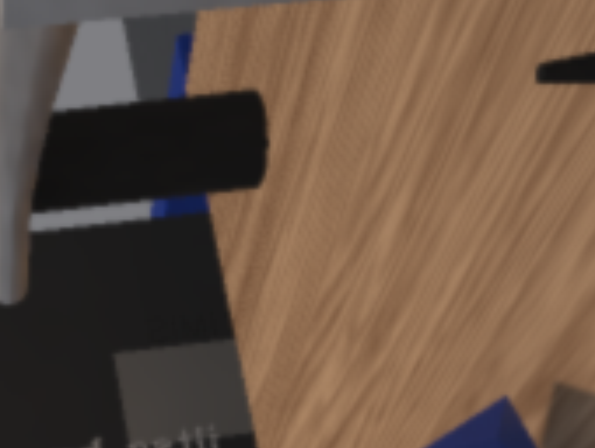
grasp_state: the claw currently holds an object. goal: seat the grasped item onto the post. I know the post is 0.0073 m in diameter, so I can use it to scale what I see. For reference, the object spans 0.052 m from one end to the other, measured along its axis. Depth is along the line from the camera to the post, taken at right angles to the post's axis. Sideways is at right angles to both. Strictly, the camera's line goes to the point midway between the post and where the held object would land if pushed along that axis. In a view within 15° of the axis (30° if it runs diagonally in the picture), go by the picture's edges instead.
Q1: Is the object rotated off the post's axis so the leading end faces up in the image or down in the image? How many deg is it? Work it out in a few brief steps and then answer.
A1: Leading end at [257, 139]
20 mm back along its center line: [79, 159]
If it were straight, that would be at [79, 159]
The difference has a component of 0.0 px down in the image
At about 9.84 px/mm, that's 0.0 / 9.84 = 0.0 mm
Its rear end leans asin(0.0 / 20) = 0° that way
=> 0 degrees
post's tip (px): [539, 73]
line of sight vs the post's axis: 65 degrees
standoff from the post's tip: 32.7 mm
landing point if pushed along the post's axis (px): [543, 107]
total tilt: 0 degrees
